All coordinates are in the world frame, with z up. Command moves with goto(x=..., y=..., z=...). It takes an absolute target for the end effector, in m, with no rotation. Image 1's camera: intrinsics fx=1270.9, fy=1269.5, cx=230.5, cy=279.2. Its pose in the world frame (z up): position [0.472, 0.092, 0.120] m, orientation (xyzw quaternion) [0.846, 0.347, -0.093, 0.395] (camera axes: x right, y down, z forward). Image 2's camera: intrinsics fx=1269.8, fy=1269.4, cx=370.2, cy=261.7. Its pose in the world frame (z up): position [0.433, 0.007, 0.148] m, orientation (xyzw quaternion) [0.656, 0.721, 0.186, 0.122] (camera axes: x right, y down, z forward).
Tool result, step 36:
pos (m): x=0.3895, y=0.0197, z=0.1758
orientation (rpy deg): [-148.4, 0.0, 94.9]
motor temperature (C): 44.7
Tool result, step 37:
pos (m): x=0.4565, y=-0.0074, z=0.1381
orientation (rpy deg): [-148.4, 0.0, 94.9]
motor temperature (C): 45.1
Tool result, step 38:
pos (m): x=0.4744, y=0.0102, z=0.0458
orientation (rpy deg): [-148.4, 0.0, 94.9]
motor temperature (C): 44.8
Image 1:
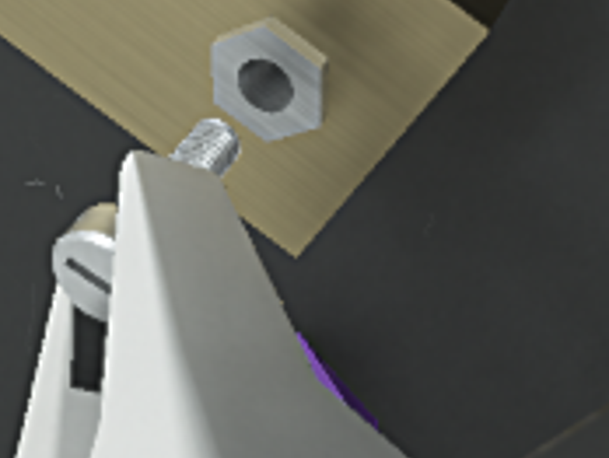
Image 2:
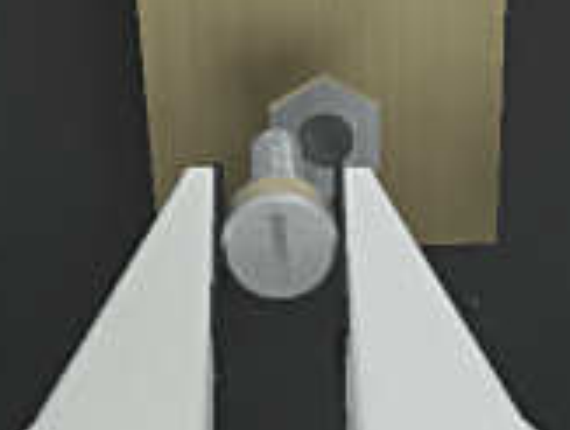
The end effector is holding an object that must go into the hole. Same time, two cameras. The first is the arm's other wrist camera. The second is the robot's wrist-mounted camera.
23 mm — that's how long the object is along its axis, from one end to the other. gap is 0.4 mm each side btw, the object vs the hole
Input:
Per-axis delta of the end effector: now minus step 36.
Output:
x=0.0849, y=-0.0095, z=-0.1300
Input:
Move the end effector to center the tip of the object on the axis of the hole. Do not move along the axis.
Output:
goto(x=0.4743, y=0.0152, z=0.0458)
